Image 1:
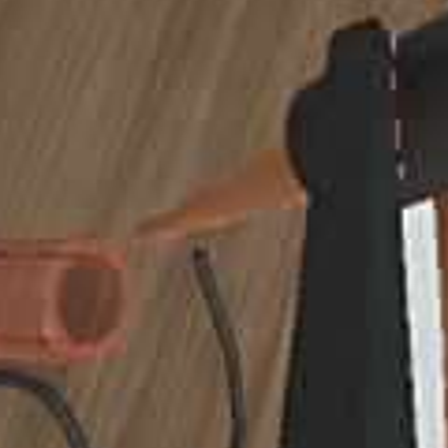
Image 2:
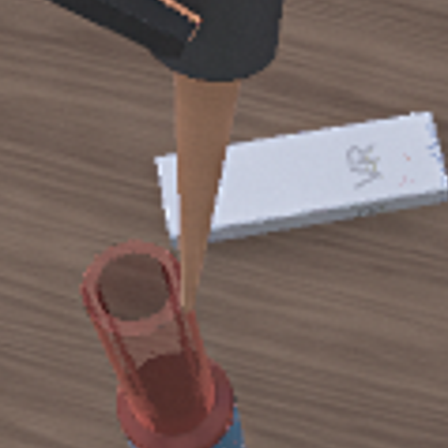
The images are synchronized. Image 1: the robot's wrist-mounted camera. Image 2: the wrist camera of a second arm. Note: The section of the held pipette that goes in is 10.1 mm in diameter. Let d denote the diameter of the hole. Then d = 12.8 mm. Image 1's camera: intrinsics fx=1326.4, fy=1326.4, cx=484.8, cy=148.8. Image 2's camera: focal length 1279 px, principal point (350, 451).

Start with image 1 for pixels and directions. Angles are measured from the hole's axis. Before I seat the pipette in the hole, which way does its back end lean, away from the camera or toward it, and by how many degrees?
Toward the camera, by 19 degrees.

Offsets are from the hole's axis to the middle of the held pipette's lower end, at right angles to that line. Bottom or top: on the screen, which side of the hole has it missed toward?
top

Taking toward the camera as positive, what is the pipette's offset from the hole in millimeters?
-6.0 mm

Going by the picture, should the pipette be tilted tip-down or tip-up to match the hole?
tip-up
